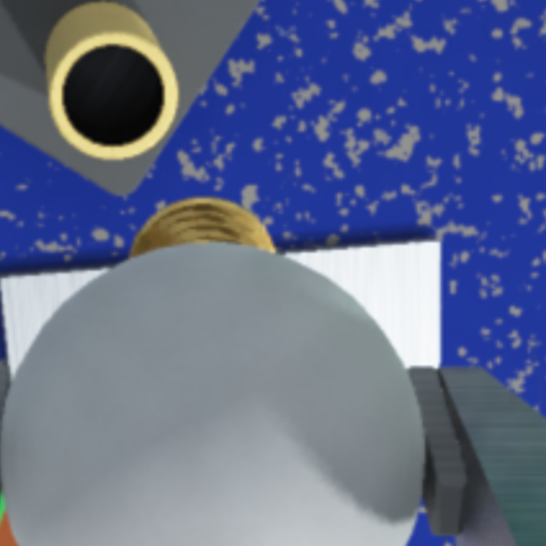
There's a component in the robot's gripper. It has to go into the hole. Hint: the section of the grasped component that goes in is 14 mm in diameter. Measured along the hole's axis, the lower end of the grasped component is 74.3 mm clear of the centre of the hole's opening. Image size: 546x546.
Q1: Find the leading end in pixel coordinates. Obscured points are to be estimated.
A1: x=202, y=260
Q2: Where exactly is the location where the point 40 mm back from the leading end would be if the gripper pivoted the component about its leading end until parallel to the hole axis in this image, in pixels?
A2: x=268, y=428
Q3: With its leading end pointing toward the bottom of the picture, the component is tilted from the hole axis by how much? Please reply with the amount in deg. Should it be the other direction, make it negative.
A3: -10
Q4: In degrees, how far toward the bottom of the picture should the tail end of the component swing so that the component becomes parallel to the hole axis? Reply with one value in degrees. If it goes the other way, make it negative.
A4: -10
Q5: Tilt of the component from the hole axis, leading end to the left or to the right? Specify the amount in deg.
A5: right, 5 degrees
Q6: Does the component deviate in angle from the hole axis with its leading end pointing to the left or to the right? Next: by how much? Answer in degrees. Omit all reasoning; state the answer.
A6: right, 5 degrees
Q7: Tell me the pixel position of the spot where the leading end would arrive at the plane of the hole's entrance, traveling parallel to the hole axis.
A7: x=142, y=106
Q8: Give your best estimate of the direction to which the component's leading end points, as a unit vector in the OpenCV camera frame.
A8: [0.00, -0.50, 0.87]
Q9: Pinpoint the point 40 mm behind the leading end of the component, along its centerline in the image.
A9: x=213, y=514
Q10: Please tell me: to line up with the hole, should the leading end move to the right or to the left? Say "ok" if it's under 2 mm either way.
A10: left
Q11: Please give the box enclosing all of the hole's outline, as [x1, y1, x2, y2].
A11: [61, 44, 165, 147]
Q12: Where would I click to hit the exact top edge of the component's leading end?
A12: x=203, y=195
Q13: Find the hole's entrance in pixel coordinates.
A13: x=113, y=96
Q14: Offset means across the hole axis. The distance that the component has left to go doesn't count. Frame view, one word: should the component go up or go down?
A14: up
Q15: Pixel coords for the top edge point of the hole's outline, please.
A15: x=112, y=43
